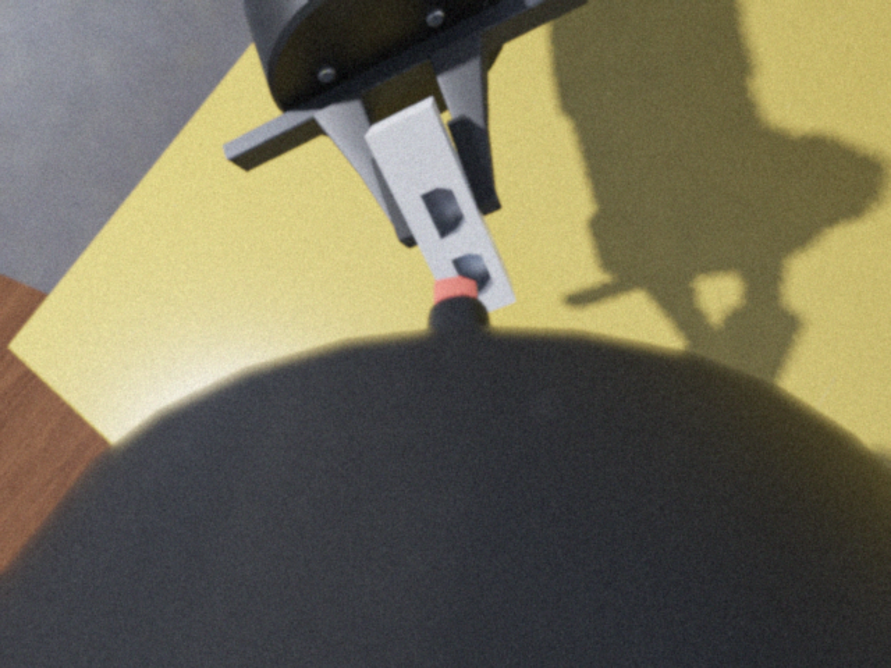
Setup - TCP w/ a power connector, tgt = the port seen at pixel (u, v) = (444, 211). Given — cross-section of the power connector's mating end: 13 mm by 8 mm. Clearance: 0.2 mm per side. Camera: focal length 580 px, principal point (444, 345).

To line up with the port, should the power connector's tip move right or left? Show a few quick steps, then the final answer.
Tip at (460, 304), port at (444, 211)
Gap along the axis ≈ 43.2 mm
Pushed straight in, it lands at (457, 234)
Its miss has a component of 12.6 px right
Scale that way ≈ 3.74 px/mm
Offset = 12.6 / 3.74 = 3.4 mm
Final answer: left
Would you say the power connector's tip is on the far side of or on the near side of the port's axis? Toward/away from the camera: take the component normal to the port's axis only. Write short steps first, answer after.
Tip at (460, 304), port at (444, 211)
Gap along the axis ≈ 43.2 mm
Pushed straight in, it lands at (457, 234)
Its miss has a component of 22.6 px to the far side
Scale that way ≈ 3.64 px/mm
Offset = 22.6 / 3.64 = 6.2 mm
Final answer: far side
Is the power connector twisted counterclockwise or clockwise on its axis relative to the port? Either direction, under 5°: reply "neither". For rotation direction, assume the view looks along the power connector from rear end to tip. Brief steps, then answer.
Across its tip, its midline runs from (441, 307) to (479, 300)
Matched to the port, that would run from (442, 311) to (478, 296)
So it's rolled about 12° clockwise
Final answer: clockwise
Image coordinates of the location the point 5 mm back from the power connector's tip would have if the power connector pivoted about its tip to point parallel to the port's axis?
(460, 315)
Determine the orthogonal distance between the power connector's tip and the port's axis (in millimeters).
7.1
